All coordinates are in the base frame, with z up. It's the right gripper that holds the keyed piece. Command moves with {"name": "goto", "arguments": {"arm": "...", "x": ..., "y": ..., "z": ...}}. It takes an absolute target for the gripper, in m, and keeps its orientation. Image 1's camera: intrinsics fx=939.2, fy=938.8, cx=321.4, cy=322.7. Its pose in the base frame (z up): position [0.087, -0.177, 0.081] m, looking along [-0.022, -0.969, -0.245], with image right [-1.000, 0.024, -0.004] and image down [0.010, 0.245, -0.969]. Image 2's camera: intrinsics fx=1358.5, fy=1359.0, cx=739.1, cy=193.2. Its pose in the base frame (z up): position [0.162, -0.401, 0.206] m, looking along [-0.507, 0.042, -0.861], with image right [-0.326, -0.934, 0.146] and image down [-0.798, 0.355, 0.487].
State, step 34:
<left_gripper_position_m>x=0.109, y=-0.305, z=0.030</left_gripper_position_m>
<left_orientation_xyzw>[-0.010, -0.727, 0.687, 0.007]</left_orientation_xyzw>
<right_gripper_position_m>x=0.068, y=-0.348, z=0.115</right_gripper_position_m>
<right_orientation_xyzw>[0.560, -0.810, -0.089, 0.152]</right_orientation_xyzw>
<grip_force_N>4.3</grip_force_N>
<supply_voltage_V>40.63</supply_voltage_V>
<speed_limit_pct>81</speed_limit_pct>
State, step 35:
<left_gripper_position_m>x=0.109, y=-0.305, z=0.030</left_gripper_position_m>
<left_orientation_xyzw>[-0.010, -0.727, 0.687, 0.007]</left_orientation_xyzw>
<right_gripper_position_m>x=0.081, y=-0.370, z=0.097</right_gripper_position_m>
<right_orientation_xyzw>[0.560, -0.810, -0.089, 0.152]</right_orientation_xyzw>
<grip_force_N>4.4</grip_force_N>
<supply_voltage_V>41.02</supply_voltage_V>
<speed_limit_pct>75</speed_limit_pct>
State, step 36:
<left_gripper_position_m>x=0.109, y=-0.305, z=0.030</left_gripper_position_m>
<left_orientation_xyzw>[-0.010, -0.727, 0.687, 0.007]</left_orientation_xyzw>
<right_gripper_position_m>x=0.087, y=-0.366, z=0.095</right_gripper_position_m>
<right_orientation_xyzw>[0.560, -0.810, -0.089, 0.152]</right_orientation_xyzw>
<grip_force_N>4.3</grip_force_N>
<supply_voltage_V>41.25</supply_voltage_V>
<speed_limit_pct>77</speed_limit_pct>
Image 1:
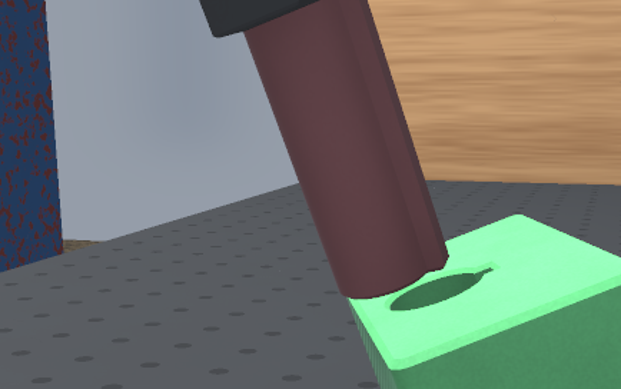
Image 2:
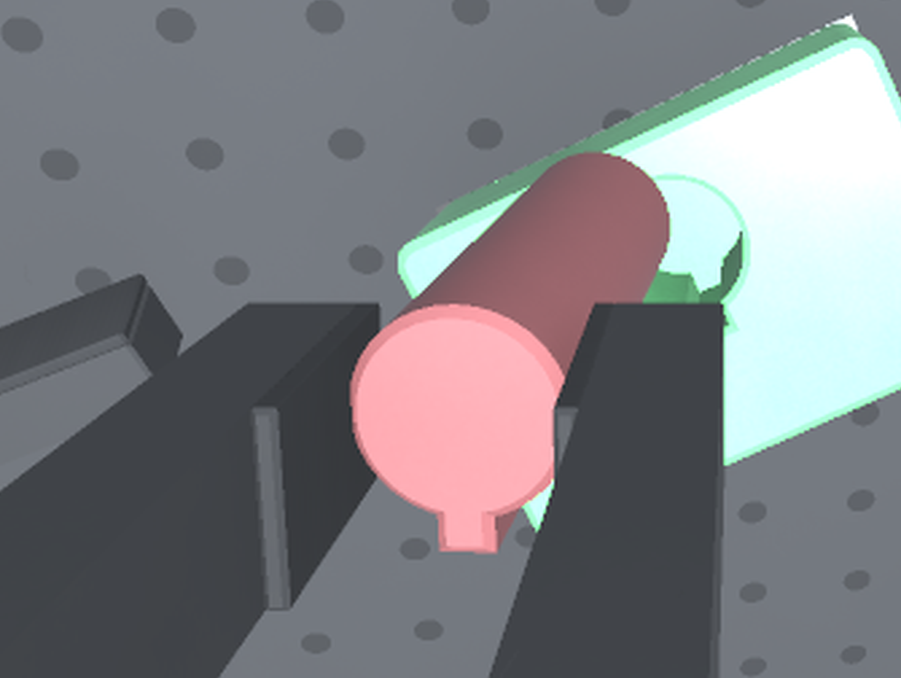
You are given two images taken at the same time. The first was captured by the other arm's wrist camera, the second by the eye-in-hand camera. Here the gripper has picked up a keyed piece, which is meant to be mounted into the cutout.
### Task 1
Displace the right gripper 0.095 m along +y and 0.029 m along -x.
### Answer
{"name": "goto", "arguments": {"arm": "right", "x": 0.058, "y": -0.271, "z": 0.095}}
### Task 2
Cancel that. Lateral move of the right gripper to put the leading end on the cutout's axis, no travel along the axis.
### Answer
{"name": "goto", "arguments": {"arm": "right", "x": 0.079, "y": -0.373, "z": 0.098}}
